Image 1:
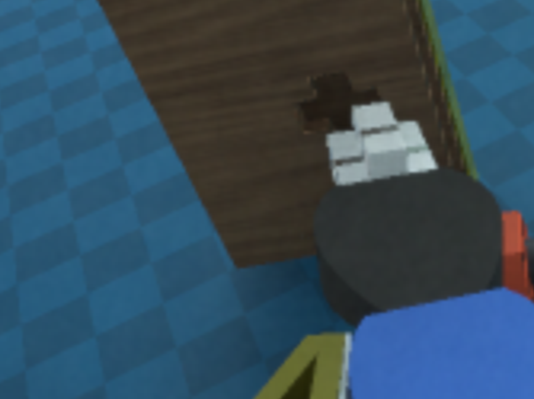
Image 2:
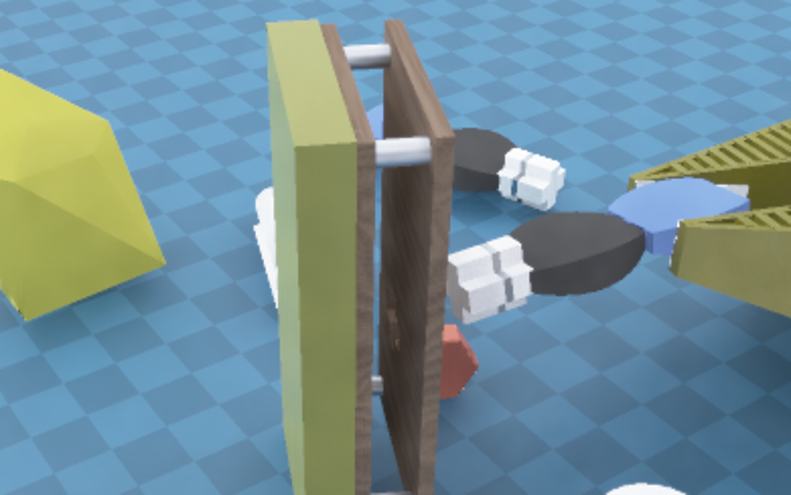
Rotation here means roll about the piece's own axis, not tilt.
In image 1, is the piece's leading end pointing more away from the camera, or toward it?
Away
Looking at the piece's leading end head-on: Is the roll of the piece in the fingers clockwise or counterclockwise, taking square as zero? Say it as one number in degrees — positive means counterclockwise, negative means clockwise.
-1
